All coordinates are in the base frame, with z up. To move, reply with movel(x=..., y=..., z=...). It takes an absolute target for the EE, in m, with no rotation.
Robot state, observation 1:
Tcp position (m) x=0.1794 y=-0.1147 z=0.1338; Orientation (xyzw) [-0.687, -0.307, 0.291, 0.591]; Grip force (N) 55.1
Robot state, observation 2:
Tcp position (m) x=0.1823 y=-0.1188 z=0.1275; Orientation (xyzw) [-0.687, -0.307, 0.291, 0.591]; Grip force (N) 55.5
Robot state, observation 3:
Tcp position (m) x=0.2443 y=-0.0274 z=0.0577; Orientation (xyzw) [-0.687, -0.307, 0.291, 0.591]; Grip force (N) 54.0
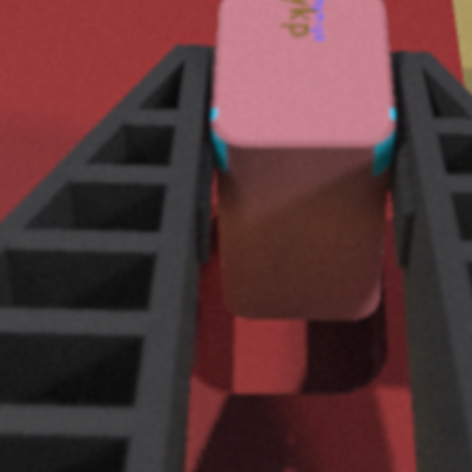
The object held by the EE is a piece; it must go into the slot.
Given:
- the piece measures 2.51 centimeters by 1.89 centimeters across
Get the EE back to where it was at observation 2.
movel(x=0.1823, y=-0.1188, z=0.1275)

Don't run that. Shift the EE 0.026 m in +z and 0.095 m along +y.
movel(x=0.2443, y=0.0676, z=0.0837)

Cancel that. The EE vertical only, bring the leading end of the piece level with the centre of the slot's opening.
movel(x=0.2443, y=-0.0274, z=0.0476)
